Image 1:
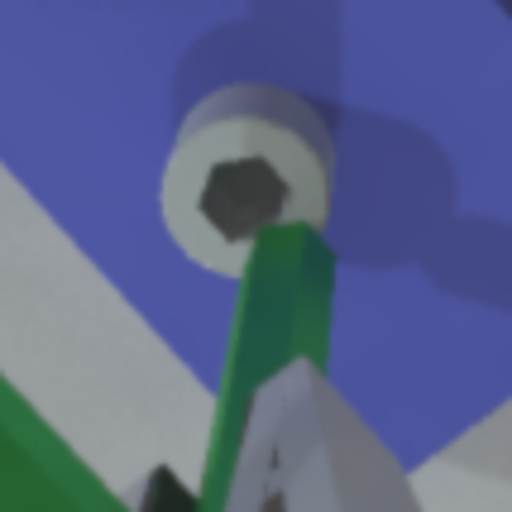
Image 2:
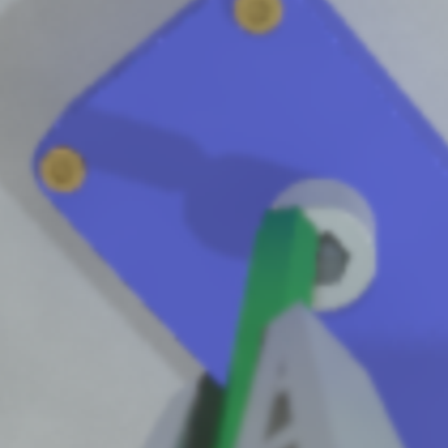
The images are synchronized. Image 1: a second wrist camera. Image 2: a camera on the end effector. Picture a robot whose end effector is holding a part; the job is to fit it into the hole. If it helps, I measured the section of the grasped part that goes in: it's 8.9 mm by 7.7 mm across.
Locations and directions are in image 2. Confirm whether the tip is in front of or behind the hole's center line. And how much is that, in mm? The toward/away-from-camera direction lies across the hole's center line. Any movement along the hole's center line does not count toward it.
in front, 4.6 mm

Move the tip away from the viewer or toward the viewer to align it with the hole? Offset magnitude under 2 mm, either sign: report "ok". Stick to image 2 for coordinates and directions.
away

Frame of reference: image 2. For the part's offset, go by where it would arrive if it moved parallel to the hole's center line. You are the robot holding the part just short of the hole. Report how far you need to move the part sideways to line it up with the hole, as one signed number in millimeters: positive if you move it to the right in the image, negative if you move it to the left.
+4.8 mm

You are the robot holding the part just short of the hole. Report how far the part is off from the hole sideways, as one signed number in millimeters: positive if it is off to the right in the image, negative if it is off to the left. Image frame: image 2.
-4.8 mm

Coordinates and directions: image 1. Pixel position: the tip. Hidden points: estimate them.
(289, 259)

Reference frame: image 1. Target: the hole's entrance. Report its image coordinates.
(245, 199)

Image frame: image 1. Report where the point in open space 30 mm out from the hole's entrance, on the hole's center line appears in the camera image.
(217, 329)

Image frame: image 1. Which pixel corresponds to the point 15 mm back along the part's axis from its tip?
(281, 325)

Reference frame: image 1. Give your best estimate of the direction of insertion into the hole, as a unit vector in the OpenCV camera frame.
[0.00, -0.24, 0.97]

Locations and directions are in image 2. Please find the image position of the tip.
(286, 232)

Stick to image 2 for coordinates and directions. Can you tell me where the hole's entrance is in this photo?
(318, 259)

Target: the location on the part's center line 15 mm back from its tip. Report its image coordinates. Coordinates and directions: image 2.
(280, 275)

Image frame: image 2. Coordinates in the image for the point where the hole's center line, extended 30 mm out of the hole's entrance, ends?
(310, 356)

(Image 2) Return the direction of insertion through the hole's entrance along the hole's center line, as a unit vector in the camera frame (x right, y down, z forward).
[0.00, -0.24, 0.97]

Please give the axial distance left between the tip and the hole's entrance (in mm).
2.4 mm

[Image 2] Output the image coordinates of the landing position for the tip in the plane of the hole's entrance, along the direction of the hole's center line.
(287, 225)

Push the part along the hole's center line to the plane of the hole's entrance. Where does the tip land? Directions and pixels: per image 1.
(291, 250)

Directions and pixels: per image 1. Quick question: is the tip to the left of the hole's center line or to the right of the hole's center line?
right

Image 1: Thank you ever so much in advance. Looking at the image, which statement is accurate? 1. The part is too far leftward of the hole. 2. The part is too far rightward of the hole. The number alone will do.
2
